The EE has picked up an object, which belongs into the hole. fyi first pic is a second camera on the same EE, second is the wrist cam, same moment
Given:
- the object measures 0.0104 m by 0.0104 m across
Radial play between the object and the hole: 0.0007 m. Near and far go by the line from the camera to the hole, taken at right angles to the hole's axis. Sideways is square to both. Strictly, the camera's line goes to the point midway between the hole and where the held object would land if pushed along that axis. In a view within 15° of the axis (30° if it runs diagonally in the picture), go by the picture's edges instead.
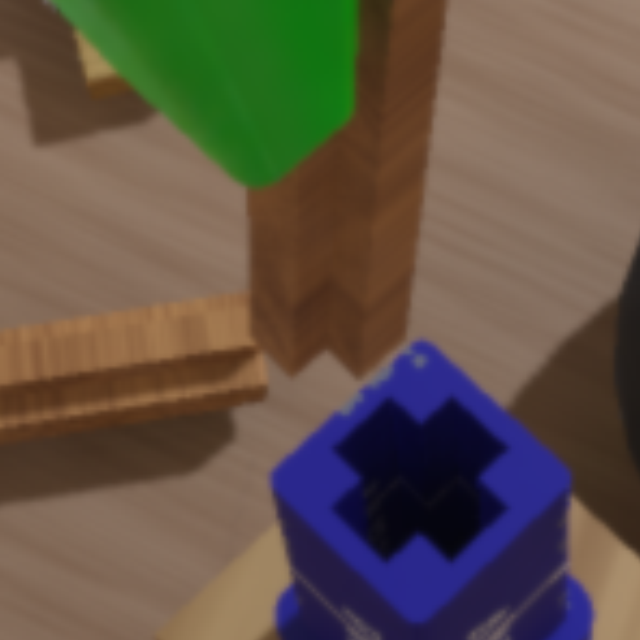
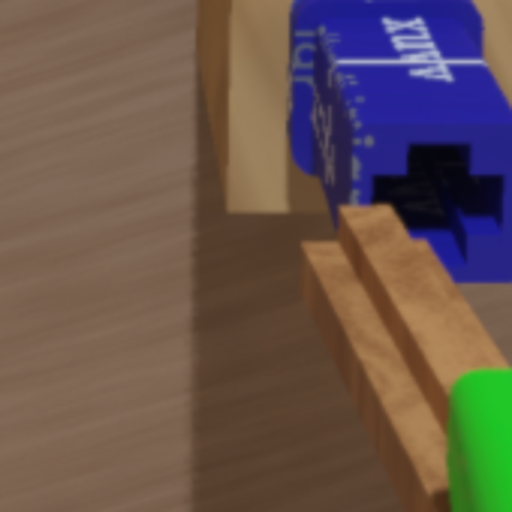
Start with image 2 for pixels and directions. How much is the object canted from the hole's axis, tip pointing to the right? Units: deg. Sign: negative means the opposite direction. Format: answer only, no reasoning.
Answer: -5.3
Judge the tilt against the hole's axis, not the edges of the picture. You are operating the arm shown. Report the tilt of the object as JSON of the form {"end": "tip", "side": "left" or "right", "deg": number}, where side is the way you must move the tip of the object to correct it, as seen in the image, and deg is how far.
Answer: {"end": "tip", "side": "right", "deg": 5.3}
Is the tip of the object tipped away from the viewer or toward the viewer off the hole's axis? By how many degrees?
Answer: Away, 0.6°
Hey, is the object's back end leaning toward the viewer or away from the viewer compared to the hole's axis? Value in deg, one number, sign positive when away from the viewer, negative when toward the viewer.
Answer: -0.6
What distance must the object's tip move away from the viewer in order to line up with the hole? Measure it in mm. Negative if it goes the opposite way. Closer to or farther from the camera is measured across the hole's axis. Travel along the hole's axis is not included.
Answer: 3.8
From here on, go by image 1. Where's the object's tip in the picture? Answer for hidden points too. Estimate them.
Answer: [327, 310]
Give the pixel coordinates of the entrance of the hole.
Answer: [419, 478]
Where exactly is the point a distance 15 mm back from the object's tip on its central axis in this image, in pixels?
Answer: [333, 215]
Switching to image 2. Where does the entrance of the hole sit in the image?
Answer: [437, 204]
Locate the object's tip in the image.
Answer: [360, 262]
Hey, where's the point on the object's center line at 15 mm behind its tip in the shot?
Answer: [405, 340]
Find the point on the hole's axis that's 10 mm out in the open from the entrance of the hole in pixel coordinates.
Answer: [457, 253]
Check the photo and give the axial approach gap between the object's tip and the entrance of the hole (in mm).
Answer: 13.3 mm
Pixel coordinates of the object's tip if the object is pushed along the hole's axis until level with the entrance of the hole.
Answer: [339, 197]
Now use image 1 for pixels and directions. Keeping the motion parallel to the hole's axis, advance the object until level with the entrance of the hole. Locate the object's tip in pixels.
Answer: [340, 388]
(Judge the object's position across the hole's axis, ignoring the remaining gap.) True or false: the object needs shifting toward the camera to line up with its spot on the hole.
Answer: True
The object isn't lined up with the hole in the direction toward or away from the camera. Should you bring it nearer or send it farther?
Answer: Nearer
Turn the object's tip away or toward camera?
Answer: toward
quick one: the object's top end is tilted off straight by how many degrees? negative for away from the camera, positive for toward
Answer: +2.3°
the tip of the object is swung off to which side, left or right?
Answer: left
